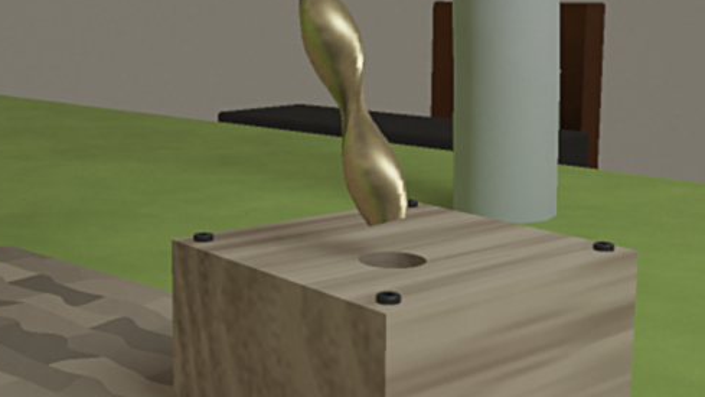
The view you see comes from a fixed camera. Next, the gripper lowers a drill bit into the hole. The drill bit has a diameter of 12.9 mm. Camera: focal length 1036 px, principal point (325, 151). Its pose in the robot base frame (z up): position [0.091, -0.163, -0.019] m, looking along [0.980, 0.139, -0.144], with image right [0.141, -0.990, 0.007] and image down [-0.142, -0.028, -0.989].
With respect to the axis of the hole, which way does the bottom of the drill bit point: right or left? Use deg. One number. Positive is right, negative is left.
18

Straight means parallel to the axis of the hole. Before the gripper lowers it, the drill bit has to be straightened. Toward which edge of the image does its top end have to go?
Right

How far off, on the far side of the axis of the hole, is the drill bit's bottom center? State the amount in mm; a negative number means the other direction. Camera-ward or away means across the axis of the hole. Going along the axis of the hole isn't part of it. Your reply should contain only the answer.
1.1

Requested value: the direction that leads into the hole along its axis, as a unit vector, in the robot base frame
[0.00, 0.00, -1.00]

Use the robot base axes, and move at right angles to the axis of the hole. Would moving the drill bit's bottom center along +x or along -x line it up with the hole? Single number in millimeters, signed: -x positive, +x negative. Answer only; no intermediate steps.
1.0

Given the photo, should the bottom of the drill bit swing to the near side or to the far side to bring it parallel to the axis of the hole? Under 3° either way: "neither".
far side

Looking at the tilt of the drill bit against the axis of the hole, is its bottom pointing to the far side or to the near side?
near side

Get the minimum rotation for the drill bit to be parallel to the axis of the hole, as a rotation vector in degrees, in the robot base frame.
[19, -8, 0]
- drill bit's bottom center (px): (387, 221)
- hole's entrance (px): (392, 259)
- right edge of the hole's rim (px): (426, 260)
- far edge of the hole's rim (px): (392, 251)
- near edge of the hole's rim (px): (392, 268)
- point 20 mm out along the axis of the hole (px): (394, 170)
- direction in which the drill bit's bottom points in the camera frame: [0.29, 0.96, -0.05]
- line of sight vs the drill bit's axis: 88°
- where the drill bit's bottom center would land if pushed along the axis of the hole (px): (387, 258)
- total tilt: 21°
